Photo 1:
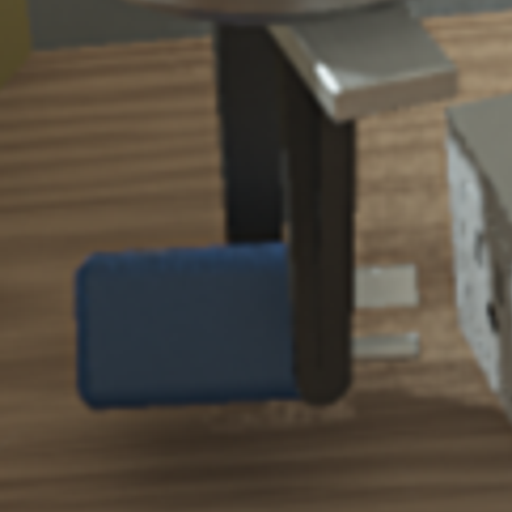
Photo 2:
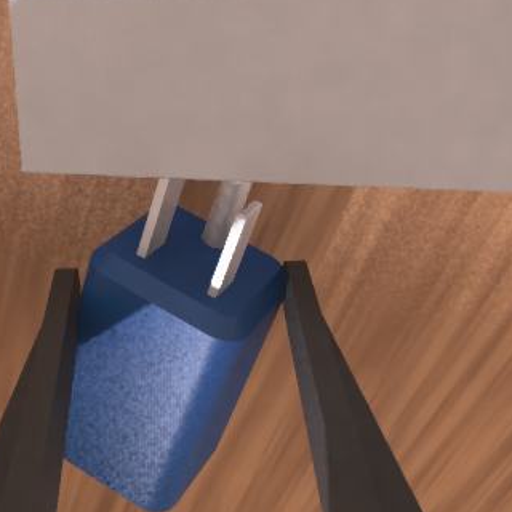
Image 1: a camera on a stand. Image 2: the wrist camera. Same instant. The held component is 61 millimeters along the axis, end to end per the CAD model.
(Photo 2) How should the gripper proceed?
Tilt the held component's rear end 12.1 deg right and 4.0 deg farther from the camera, pivoting on its leading end. Turn it 30.2 deg clockwise, as seen from its rear end. Shift the held component 1.8 mm left. Then guide it straight in.

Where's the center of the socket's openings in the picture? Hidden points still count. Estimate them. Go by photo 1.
[490, 290]

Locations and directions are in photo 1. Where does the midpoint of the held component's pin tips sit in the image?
[417, 313]

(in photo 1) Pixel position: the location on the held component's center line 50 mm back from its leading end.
[140, 327]

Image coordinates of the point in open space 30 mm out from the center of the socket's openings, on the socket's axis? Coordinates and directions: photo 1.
[331, 325]

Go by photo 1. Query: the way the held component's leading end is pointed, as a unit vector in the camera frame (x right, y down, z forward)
[1.00, -0.04, 0.05]

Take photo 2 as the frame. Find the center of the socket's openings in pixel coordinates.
[223, 87]

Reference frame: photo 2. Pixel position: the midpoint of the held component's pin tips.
[227, 176]

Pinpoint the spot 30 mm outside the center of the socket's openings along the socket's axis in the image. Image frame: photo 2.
[207, 259]

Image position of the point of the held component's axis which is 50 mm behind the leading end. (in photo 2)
[145, 406]

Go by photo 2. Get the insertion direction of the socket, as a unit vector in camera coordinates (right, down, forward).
[0.07, -0.78, -0.62]

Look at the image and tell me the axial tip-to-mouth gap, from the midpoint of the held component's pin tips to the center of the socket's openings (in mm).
14.5 mm

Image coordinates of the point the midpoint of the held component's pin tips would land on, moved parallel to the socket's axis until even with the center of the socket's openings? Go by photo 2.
[237, 87]

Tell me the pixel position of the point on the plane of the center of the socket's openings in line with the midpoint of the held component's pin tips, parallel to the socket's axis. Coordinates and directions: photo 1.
[493, 296]
